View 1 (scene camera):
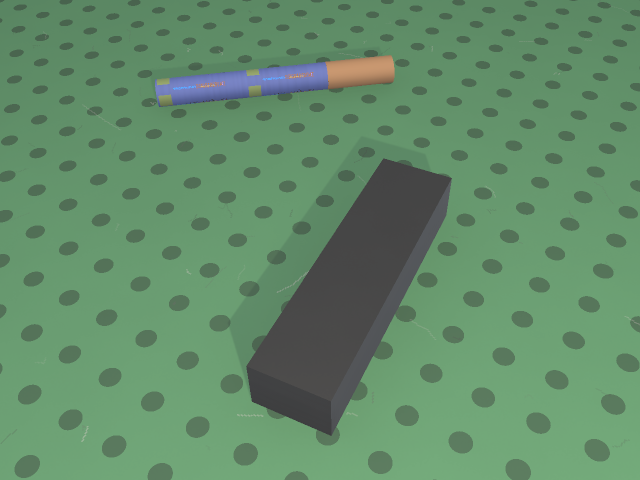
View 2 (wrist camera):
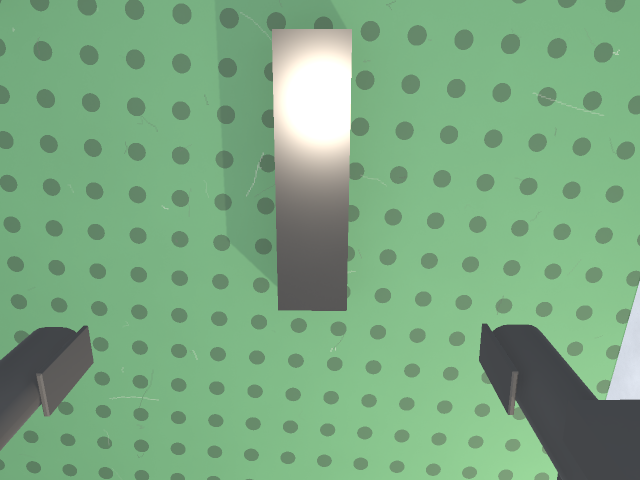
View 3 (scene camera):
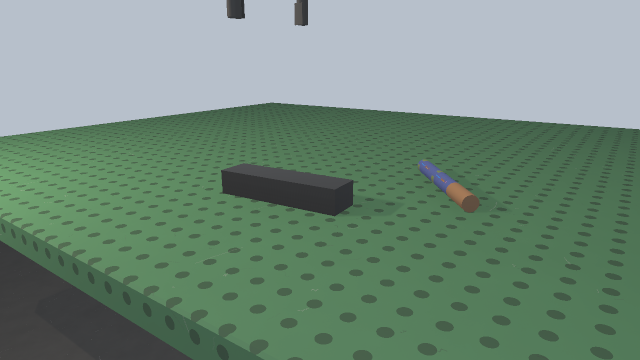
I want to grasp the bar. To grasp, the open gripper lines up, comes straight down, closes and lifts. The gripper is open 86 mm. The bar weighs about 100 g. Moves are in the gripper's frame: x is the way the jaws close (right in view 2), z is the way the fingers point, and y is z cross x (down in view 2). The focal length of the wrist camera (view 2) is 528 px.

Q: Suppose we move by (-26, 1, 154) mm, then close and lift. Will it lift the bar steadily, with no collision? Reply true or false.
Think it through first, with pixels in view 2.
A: Open fingertips: (170, 199) and (341, 197)
Their height above the table: 11 mm
Way in: a finger hits the bar at (348, 210).
Answer: false

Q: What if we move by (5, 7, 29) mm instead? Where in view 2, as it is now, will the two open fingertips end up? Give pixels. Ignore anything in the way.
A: (157, 316) and (467, 314)

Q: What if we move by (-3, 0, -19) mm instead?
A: (30, 394) and (492, 392)

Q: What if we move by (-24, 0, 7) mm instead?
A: (2, 329) and (366, 327)
